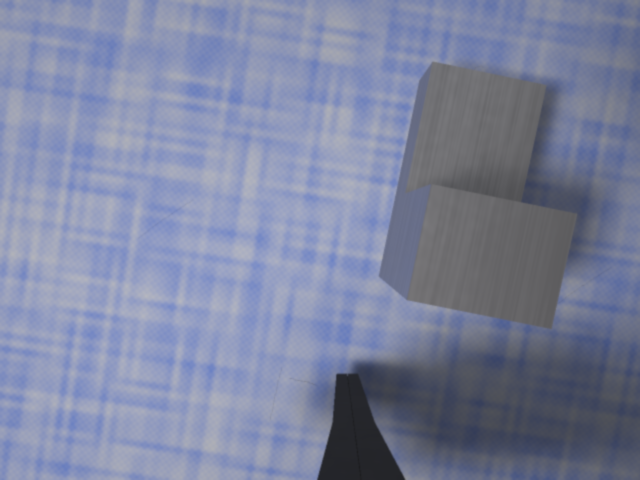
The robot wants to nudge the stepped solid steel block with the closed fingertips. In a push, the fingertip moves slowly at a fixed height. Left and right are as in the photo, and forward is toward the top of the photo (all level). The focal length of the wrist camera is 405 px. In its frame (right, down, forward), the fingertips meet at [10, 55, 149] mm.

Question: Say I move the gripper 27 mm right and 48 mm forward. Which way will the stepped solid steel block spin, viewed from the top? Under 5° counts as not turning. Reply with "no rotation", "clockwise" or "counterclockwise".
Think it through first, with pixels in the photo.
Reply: The push goes from [346, 389] to [421, 259].
In the photo, it goes mostly up.
The center of mass is at [461, 211]. Projected to the push's height, it's at [448, 213].
The push's line passes through the center of mass.
Pushing up, through the center of mass, slides it with almost no turn.
Answer: no rotation
